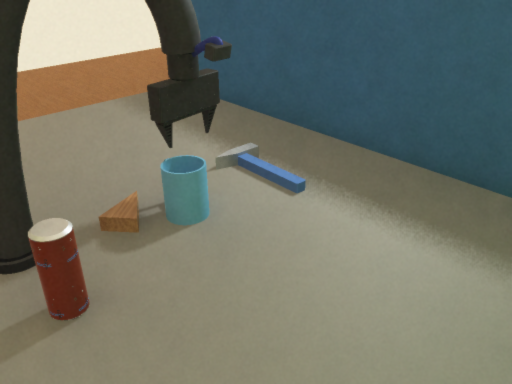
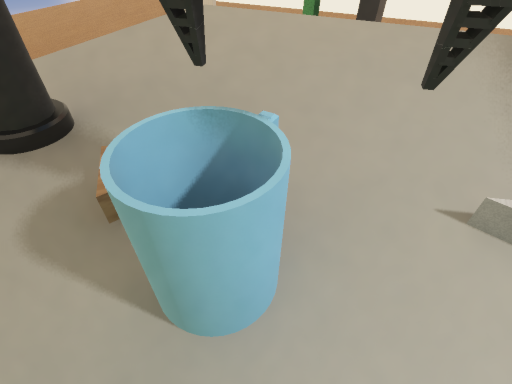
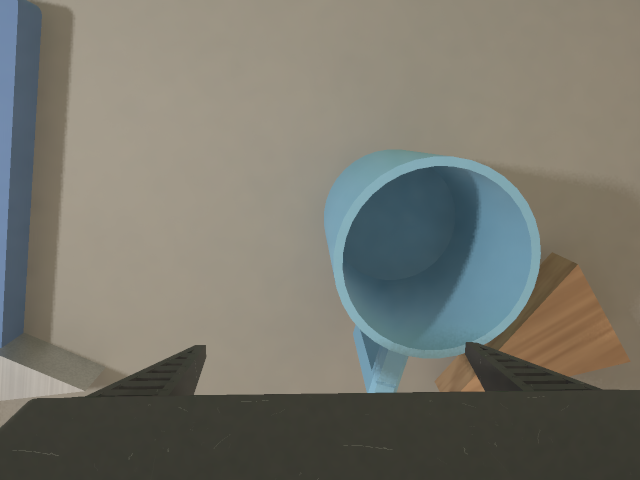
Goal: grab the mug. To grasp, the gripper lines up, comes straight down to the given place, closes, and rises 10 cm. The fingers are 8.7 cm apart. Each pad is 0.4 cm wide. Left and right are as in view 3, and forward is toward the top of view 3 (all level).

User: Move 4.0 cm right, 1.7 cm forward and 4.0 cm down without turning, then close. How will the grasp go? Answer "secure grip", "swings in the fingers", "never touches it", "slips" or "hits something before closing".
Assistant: secure grip
